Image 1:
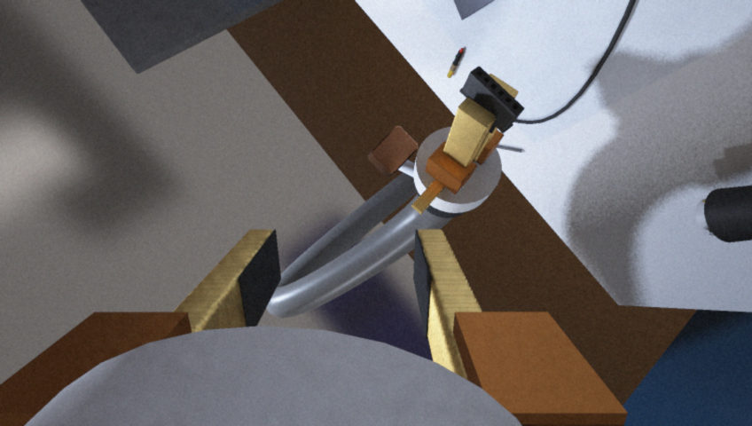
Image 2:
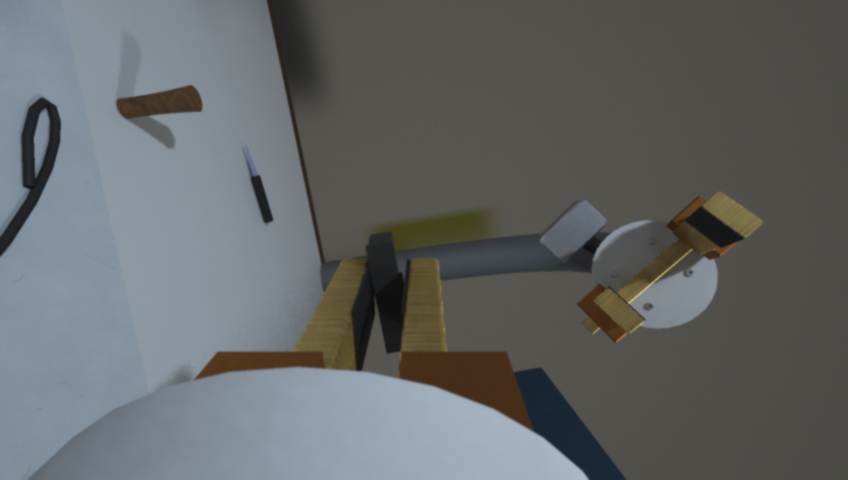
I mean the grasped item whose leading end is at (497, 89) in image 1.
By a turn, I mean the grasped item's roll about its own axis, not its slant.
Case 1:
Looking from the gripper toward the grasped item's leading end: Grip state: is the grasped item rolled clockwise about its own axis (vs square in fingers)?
no

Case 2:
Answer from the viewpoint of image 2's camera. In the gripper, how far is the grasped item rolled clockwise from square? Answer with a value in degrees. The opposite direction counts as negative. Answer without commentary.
-8

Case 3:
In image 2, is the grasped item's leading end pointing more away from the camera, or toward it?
away
